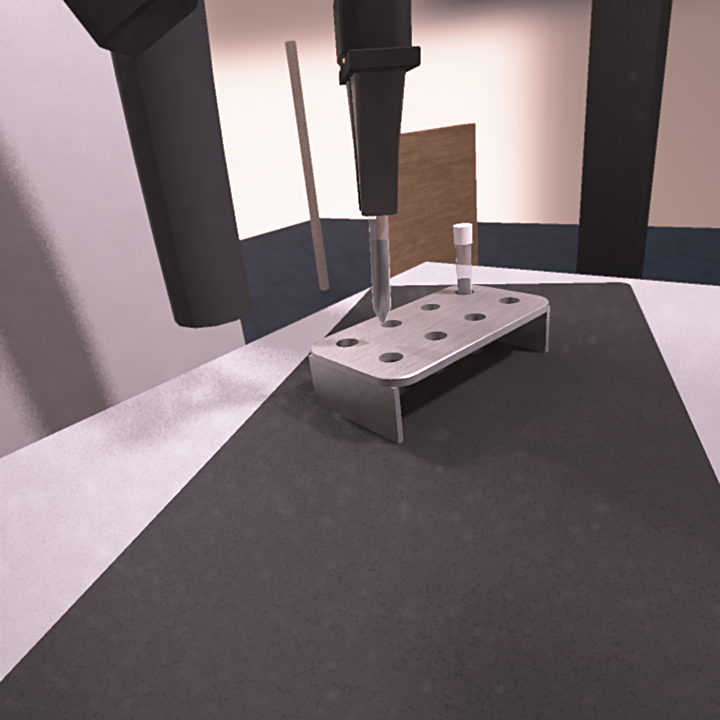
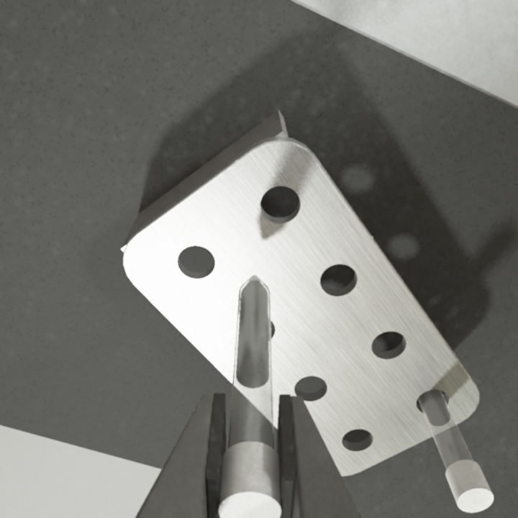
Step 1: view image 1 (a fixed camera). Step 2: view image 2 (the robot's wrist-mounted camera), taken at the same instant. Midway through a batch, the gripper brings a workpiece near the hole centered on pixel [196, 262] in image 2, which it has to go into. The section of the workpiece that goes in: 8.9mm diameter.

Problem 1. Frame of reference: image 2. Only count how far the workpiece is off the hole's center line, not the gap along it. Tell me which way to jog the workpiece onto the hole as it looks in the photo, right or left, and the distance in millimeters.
Left, 18 millimeters
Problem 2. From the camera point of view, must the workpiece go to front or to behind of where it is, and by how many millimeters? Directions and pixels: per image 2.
To behind, 3 mm
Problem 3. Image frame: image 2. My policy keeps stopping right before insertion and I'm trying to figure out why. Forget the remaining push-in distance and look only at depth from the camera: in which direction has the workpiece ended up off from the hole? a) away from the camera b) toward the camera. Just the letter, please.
b
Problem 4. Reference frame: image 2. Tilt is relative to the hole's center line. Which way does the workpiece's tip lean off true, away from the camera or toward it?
Toward
